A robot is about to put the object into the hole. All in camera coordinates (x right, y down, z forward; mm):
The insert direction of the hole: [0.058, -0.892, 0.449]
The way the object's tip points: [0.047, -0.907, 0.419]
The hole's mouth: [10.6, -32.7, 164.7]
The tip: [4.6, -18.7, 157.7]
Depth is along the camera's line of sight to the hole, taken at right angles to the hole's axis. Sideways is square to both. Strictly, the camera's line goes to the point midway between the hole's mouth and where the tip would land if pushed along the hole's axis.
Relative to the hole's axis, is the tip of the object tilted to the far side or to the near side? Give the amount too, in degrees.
2° to the near side
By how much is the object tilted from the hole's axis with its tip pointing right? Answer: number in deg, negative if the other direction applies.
-1
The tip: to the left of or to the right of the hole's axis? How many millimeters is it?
5.1 mm left
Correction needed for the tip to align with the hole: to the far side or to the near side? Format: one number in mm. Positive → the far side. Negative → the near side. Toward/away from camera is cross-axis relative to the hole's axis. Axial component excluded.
0.1
